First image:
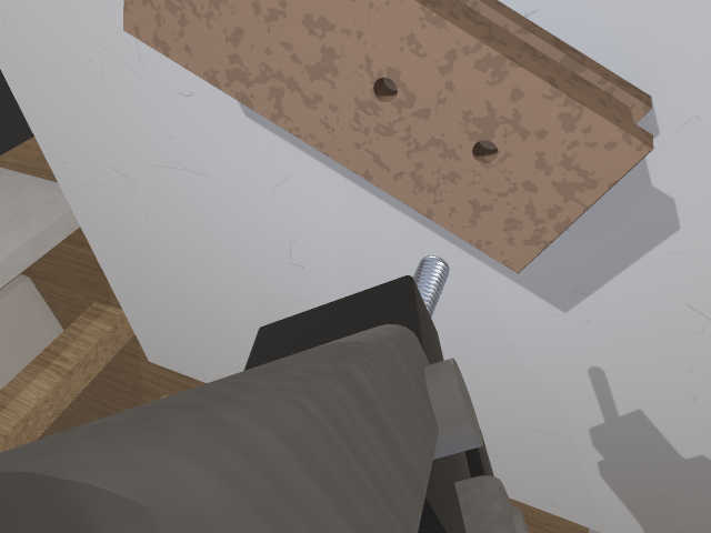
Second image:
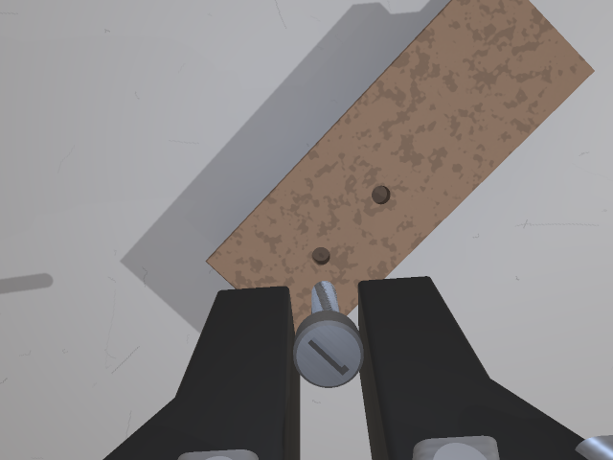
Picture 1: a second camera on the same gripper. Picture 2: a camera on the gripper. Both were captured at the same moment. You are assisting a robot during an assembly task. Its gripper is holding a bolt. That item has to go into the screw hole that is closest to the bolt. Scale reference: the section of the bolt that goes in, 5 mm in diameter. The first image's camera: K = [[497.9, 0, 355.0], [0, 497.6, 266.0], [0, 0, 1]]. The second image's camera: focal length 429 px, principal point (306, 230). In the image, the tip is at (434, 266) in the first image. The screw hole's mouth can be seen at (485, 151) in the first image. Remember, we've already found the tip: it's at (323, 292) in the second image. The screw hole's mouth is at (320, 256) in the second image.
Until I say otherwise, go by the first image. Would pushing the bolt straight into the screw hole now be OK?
Yes. It's lined up and straight, so guide it straight in.
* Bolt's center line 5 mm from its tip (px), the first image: (425, 287)
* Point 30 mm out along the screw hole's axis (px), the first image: (448, 237)
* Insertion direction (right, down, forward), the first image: [0.38, -0.64, 0.67]
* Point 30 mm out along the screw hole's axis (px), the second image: (322, 282)
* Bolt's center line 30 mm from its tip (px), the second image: (328, 355)
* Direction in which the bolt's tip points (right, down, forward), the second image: [0.02, -0.14, 0.99]
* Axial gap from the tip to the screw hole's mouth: 38 mm
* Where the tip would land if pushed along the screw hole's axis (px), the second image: (321, 255)
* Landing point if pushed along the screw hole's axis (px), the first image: (484, 151)
